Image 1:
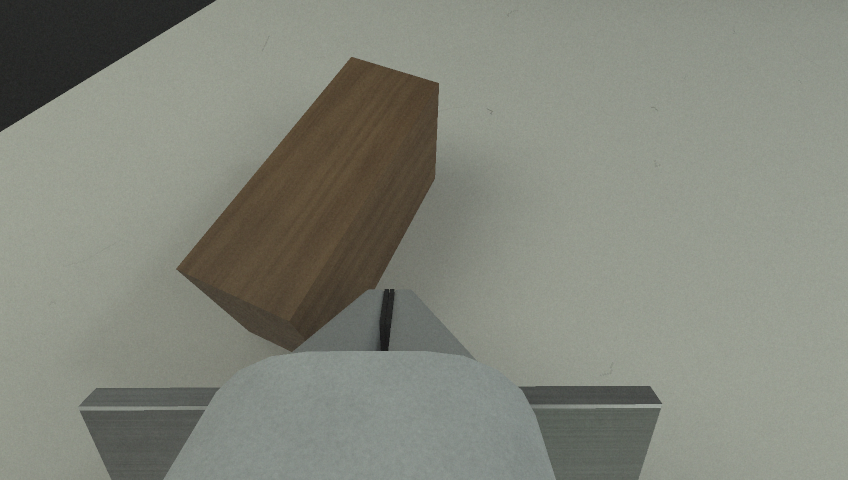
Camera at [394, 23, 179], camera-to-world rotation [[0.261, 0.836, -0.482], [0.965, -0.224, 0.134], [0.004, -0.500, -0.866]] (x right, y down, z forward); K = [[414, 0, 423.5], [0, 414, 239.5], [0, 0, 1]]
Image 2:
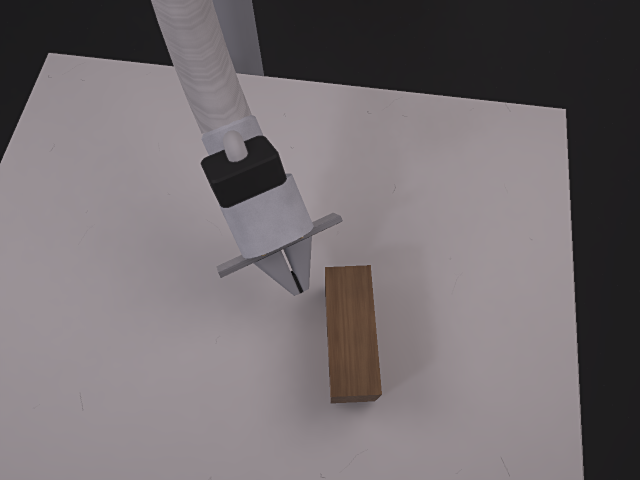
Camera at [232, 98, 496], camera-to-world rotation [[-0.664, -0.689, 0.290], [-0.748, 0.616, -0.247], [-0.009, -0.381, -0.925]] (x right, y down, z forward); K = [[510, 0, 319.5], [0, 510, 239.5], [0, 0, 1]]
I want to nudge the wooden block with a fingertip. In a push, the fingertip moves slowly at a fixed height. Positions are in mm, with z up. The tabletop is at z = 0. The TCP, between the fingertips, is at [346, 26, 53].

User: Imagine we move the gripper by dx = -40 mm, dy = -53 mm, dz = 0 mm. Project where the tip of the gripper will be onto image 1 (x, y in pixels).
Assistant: [216, 242]

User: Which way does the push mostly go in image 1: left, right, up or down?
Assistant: left

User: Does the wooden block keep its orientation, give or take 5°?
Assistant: No.
